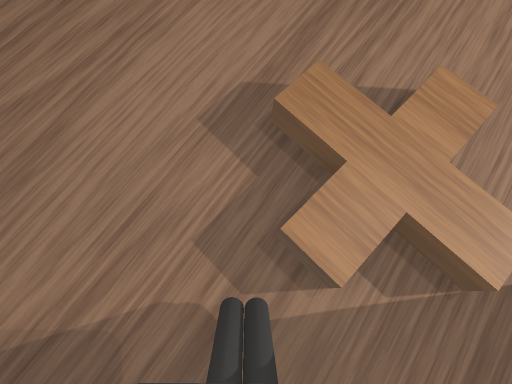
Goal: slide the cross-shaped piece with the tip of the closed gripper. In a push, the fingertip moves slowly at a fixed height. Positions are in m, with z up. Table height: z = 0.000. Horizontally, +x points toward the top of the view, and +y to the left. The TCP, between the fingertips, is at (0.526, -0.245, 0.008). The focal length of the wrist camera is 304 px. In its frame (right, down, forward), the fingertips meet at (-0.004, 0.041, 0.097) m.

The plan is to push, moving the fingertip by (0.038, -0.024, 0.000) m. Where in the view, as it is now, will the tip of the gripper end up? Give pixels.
(312, 206)

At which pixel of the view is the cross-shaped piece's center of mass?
(388, 170)

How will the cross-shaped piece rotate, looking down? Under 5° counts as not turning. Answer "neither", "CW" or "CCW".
CW

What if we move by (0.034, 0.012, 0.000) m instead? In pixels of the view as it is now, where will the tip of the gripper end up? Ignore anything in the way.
(210, 216)

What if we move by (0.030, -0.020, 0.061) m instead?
(366, 155)

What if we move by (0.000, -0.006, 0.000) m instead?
(263, 321)

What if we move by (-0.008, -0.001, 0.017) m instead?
(245, 361)
